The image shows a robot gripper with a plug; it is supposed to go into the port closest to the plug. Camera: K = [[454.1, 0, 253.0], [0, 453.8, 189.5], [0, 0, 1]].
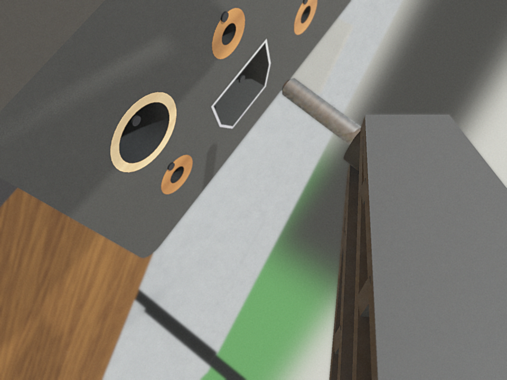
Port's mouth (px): (228, 34)
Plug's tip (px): (286, 85)
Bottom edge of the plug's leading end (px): (282, 91)
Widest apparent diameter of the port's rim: 24 px
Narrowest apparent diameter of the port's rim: 12 px
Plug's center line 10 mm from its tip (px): (326, 114)
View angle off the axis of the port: 60°
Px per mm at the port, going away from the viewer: 2.5
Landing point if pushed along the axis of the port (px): (222, 50)

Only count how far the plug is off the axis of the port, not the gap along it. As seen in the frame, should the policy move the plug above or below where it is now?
Above

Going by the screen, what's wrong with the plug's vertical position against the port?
It's low
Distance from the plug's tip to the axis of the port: 0.34 cm
